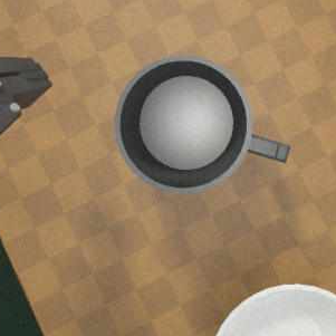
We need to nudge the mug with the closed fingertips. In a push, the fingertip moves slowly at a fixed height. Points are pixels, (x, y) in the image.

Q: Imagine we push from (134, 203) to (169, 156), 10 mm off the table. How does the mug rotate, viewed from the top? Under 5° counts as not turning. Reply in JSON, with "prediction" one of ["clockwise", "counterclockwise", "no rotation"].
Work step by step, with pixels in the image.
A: In the image, it goes mostly up.
The center of mass is at (193, 125).
The push's line passes through the center of mass.
Pushing up, through the center of mass, slides it with almost no turn.
Answer: {"prediction": "no rotation"}
